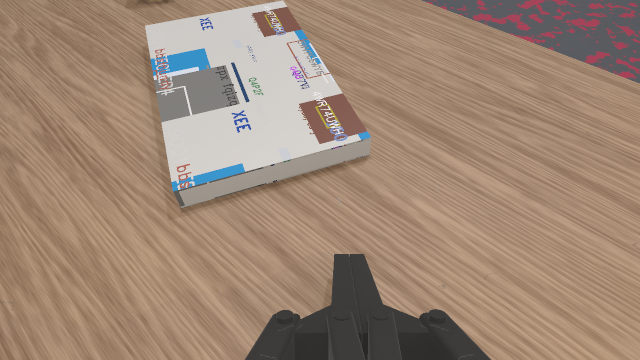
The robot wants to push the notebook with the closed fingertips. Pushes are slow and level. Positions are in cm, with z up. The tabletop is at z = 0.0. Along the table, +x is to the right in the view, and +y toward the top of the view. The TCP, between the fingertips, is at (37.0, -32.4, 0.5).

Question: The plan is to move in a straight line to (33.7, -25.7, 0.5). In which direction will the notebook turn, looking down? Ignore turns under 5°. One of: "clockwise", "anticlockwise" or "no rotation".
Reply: no rotation
